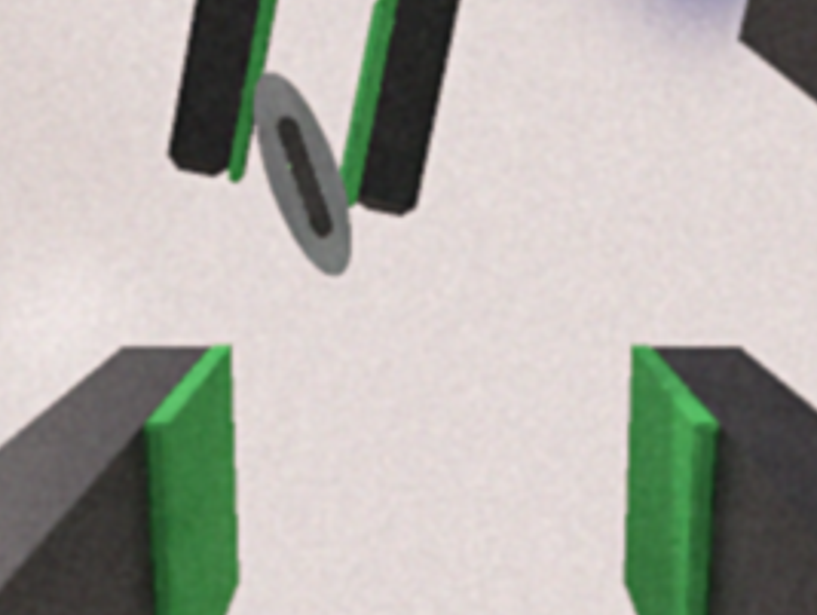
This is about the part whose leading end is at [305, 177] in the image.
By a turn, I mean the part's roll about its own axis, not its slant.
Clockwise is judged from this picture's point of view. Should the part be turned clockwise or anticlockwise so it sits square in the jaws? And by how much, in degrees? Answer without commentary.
clockwise, 31 degrees
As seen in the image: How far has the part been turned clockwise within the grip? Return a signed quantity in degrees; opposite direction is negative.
-31
